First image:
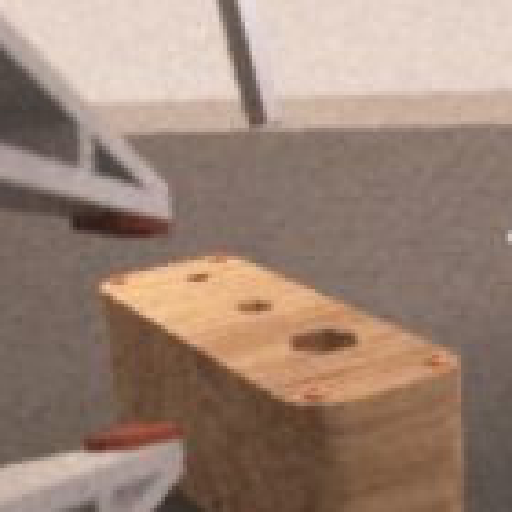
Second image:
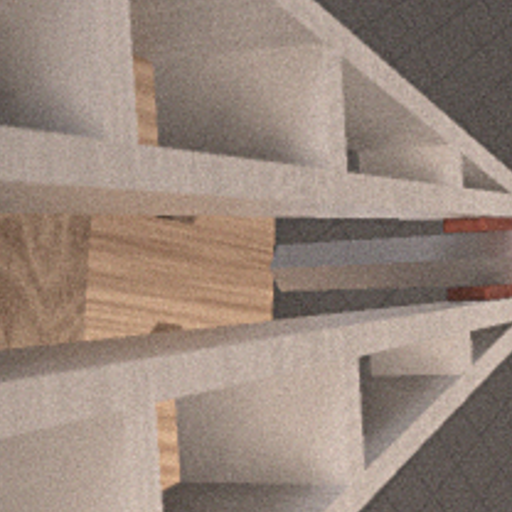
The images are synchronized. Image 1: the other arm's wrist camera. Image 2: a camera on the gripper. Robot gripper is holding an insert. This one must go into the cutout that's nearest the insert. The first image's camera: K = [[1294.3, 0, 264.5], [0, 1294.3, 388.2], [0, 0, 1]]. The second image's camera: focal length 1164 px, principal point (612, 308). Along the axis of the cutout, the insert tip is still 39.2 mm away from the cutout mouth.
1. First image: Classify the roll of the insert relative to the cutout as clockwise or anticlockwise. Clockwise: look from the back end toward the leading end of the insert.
anticlockwise
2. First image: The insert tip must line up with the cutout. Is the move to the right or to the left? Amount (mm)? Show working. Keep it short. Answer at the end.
Leading end at (265, 125), cutout at (254, 306)
Gap along the axis ≈ 39.2 mm
Pushed straight in, it lands at (280, 309)
Its miss has a component of 25.4 px to the right
Scale that way ≈ 4.65 px/mm
Offset = 25.4 / 4.65 = 5.5 mm
=> 5.5 mm left
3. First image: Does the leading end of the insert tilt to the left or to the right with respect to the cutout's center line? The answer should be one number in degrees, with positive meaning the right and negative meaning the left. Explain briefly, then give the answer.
Leading end at (265, 125)
20 mm back along its center line: (241, 26)
If it were straight, that would be at (257, 24)
The difference has a component of 15.8 px to the left
At about 5.05 px/mm, that's 15.8 / 5.05 = 3.1 mm
Its back end leans asin(3.1 / 20) = 9° that way, so its leading end points to the right
=> 9
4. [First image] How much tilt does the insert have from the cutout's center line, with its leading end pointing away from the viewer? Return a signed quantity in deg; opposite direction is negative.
-5
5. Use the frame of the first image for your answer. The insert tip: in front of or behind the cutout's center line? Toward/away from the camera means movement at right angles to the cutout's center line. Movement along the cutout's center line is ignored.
in front
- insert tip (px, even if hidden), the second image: (287, 267)
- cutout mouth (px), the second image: (168, 344)
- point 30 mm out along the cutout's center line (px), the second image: (268, 317)
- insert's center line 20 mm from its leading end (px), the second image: (380, 263)
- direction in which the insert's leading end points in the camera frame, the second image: [-0.83, 0.01, 0.55]
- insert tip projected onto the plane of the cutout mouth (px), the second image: (153, 309)
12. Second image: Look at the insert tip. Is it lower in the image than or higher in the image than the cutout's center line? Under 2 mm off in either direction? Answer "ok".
higher
